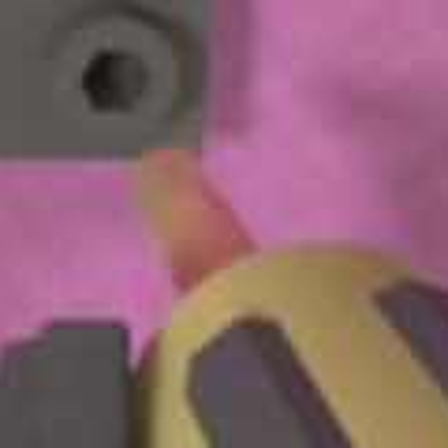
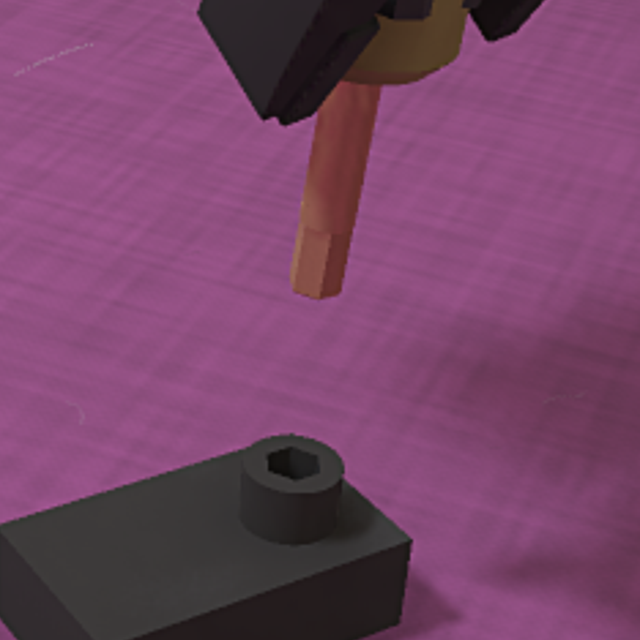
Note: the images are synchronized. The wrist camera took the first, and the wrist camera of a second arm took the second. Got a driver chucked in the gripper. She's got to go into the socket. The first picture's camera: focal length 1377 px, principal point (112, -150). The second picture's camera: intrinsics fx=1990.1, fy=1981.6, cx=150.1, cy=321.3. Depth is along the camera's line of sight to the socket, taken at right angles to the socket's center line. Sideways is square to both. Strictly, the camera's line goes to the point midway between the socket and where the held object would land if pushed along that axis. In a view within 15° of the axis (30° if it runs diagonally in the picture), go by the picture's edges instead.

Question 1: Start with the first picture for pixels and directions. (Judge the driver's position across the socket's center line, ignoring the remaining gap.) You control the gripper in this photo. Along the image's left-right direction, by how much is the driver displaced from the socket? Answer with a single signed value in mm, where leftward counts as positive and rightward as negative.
-0.8 mm
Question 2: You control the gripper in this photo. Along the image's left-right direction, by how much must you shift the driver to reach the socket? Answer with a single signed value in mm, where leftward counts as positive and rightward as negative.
+0.8 mm
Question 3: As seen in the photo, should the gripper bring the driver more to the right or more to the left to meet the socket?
It should bring it more to the left.
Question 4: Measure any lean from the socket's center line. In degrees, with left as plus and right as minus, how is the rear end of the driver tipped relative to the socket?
-3°
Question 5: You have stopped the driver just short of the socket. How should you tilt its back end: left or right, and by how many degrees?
Left, 3°
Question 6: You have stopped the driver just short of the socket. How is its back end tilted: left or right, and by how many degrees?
Right, 3°
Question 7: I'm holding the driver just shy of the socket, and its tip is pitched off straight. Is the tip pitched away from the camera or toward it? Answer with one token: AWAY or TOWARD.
TOWARD
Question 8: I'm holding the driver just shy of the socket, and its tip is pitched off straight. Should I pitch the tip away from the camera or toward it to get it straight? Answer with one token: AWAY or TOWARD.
AWAY
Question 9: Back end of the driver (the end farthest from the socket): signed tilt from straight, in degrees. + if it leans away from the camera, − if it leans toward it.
2°
